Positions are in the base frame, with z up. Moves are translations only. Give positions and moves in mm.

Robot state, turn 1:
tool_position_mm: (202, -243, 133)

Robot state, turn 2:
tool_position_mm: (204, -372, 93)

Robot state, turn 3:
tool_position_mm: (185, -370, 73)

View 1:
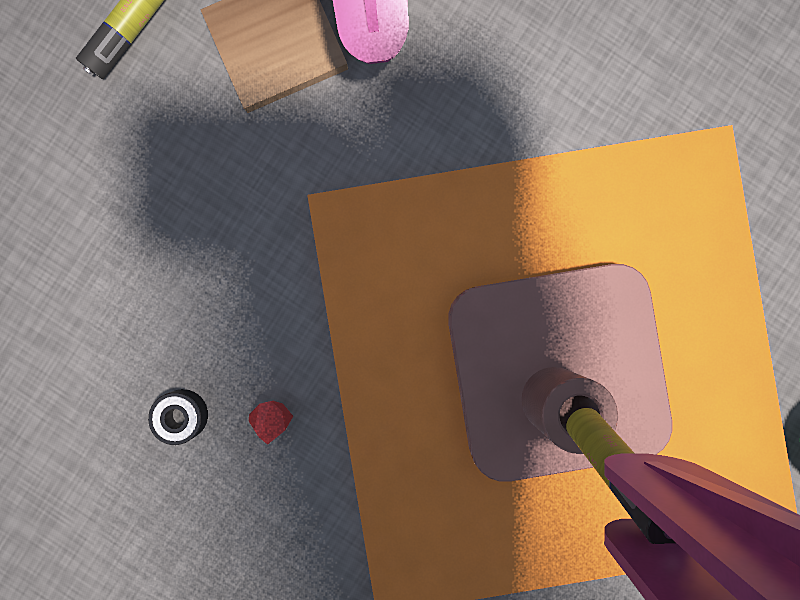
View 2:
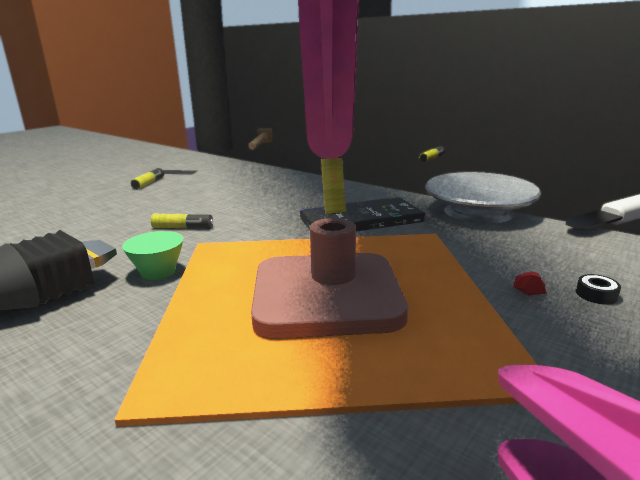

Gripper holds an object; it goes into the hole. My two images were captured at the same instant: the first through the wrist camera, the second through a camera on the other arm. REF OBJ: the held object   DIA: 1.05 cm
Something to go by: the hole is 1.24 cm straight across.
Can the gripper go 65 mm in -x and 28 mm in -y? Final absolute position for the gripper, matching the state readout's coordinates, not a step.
(120, -398, 73)

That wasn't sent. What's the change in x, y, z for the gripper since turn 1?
(-17, -127, -60)
